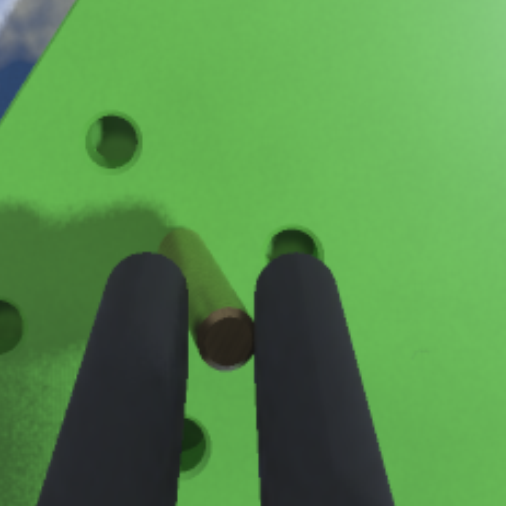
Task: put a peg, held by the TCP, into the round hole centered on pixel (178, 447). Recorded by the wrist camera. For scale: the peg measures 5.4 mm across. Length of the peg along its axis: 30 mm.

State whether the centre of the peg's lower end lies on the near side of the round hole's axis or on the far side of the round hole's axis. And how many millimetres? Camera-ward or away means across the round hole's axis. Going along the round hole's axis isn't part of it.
near side, 21.2 mm

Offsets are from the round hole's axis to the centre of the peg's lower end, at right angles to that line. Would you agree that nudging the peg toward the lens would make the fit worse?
Yes

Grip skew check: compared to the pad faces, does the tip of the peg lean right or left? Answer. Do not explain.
left

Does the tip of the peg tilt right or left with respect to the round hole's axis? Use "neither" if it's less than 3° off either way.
left

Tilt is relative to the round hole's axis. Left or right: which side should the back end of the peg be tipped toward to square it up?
Left

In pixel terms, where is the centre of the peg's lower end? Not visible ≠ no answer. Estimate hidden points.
(181, 251)

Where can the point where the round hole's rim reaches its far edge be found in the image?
(175, 475)

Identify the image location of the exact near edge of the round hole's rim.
(182, 419)

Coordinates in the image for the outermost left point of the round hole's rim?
(152, 443)

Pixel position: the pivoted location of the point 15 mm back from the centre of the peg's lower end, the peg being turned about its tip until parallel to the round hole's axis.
(174, 290)

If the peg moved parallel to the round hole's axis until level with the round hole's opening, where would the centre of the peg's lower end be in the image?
(181, 250)
